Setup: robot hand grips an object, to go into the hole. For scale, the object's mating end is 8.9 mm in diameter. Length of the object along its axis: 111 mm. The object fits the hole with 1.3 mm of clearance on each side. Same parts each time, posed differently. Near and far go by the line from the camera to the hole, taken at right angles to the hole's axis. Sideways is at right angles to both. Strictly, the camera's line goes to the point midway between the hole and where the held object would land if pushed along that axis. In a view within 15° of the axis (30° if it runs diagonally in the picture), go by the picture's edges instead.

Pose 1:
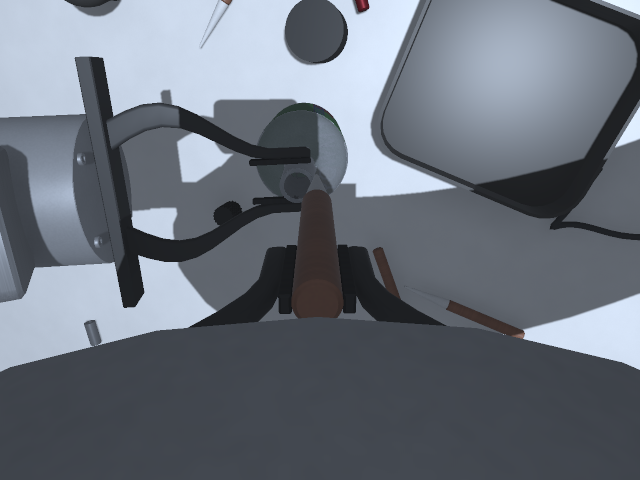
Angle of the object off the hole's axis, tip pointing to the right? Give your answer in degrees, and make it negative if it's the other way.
0
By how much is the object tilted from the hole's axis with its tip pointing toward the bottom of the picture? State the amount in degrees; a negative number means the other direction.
0
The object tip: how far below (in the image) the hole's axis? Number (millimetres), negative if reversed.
-6.4
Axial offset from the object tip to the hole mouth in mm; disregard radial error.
Can't tell exactly from nearly end-on: about 0 to 15 mm. A look from the side would settle it.

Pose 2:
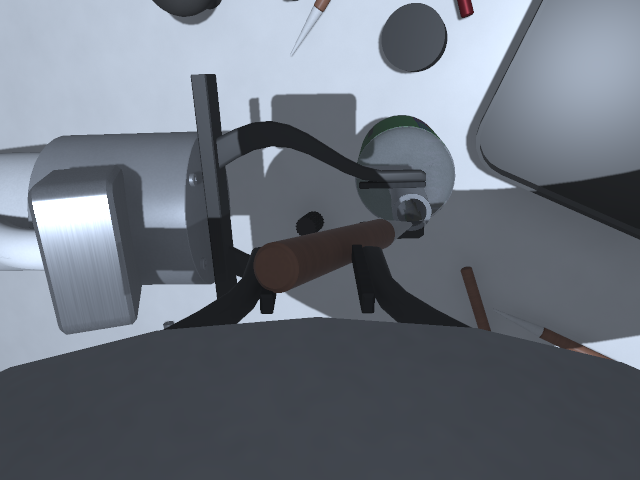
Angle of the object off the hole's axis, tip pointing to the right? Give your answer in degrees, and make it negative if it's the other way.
13
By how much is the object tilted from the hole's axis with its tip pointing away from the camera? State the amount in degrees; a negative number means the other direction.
16
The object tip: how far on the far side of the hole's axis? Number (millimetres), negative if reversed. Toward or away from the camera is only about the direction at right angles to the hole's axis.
4.3
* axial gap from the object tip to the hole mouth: 1.2 mm

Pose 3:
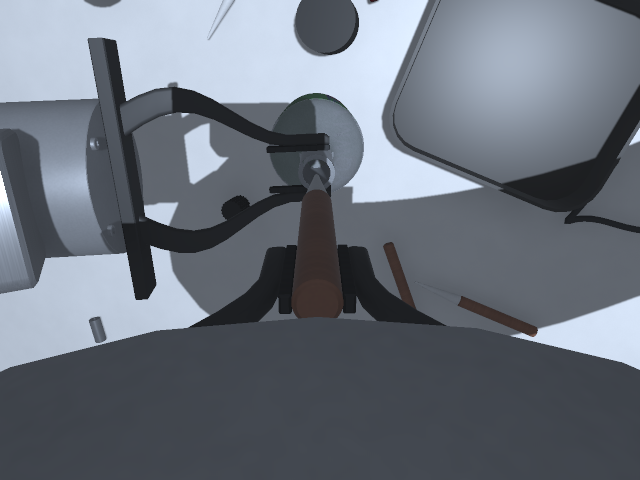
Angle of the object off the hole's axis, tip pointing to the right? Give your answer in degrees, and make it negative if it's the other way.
0
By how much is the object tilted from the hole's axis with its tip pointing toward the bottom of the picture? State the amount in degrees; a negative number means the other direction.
0
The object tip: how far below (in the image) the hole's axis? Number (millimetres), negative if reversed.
0.0
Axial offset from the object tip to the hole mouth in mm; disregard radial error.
Can't tell exactly from nearly end-on: about 0 to 10 mm. A look from the side would settle it.

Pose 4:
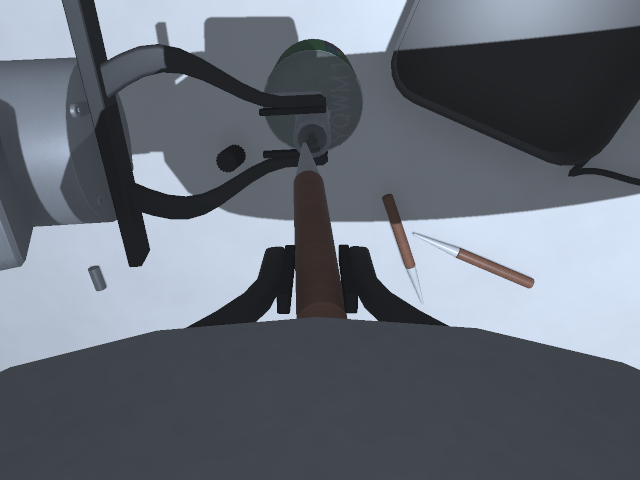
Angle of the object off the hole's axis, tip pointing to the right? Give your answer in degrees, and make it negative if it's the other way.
-3
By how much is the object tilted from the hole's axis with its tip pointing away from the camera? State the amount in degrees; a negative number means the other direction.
-1
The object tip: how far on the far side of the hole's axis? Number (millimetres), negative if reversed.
1.8
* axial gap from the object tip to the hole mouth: 2.5 mm

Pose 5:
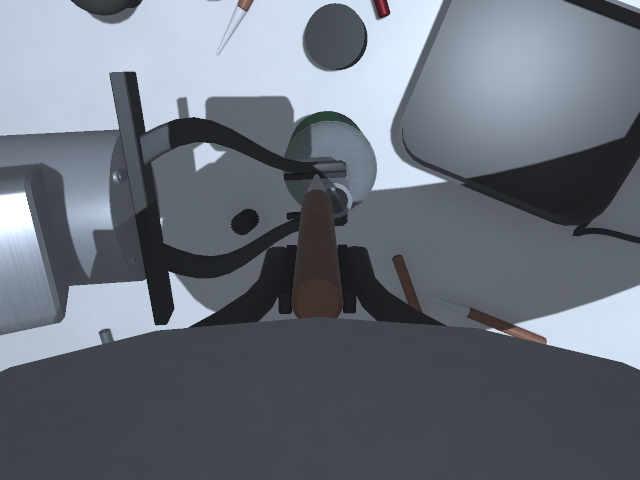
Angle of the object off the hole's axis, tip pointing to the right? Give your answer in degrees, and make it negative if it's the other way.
0
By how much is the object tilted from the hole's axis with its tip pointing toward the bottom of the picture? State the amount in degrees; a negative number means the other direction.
0
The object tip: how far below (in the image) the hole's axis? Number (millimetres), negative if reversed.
-11.4
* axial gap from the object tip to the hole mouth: 4.8 mm

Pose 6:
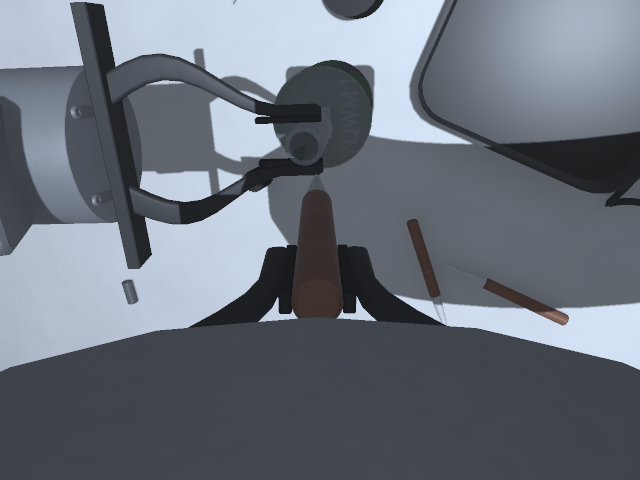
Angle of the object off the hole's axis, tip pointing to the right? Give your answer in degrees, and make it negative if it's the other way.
-4
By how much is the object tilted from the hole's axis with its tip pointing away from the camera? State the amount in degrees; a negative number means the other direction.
6
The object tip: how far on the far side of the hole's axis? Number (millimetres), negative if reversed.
8.2
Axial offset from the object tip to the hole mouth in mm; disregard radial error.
Can't tell exactly from nearly end-on: about 0 to 3 mm. A look from the side would settle it.

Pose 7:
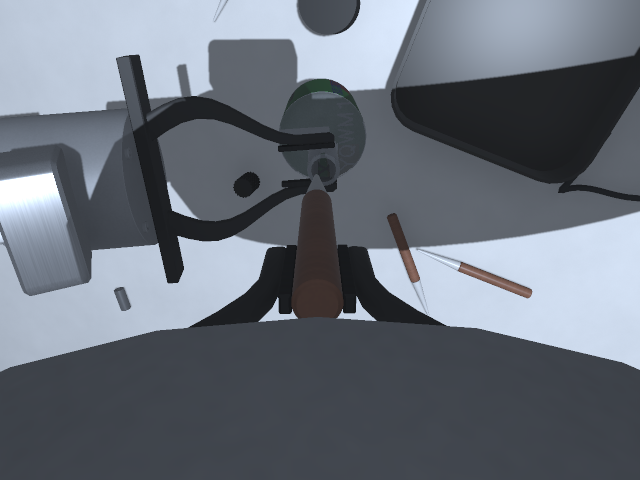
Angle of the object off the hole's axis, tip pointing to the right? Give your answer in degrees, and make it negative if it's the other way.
0
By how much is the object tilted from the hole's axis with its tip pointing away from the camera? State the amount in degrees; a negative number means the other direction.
5
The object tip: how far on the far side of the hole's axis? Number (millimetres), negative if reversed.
-6.4
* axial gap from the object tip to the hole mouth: 30.0 mm

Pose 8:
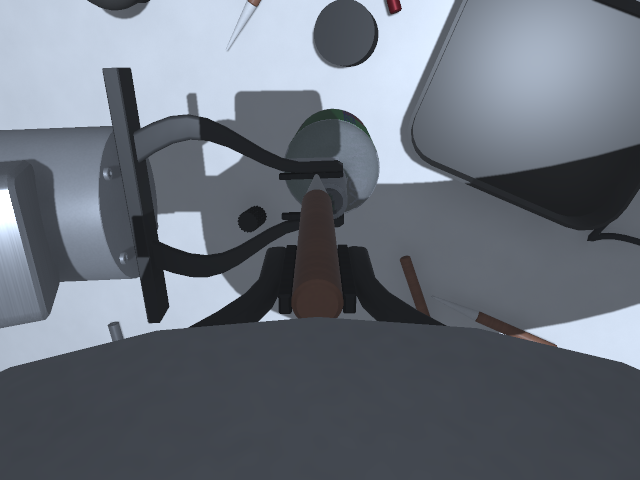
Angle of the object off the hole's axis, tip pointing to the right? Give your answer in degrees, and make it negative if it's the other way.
-3
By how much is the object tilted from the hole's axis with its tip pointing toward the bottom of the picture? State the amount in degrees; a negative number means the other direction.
0
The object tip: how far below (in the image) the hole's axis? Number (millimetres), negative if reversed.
-10.5
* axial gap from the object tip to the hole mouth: 0.2 mm
